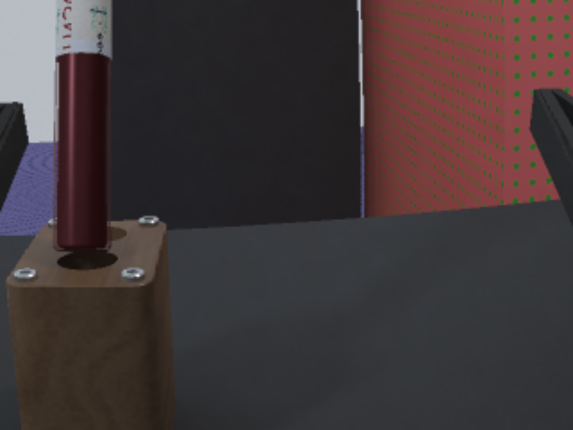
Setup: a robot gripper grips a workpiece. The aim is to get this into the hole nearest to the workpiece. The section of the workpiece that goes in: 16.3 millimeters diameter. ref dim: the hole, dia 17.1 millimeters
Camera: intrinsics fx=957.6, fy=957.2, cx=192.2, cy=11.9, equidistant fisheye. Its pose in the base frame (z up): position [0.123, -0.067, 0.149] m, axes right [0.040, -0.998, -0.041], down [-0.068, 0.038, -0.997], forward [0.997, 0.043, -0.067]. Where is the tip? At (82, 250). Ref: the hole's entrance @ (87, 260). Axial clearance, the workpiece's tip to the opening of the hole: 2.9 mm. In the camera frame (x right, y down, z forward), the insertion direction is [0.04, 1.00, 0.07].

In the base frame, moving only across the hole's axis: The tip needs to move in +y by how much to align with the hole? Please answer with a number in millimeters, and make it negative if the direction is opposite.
-1.3
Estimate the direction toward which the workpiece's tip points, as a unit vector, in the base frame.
[-0.37, 0.00, -0.93]
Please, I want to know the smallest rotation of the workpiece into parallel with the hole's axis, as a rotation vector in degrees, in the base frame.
[0, -22, 0]
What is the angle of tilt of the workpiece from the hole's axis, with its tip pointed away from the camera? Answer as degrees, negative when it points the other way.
-21
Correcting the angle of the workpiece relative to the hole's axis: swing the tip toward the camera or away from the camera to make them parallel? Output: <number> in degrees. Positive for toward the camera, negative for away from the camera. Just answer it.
-21
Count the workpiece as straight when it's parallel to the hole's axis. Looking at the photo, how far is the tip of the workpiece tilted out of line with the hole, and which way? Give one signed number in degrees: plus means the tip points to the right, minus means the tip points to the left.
-4°
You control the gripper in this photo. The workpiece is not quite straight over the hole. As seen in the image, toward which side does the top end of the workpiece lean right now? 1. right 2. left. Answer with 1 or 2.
1
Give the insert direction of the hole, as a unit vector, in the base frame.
[0.00, 0.00, -1.00]
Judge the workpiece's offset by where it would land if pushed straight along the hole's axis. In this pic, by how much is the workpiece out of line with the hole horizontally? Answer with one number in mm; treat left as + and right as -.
+1.3 mm
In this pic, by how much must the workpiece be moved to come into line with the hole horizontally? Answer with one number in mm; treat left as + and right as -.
-1.3 mm
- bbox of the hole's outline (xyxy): [57, 250, 117, 270]
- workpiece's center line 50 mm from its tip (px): (82, 77)
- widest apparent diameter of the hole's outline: 61 px
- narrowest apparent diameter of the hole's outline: 19 px
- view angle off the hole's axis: 72 degrees
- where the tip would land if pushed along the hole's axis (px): (82, 260)
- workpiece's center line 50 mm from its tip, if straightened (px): (70, 73)
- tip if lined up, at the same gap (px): (86, 250)
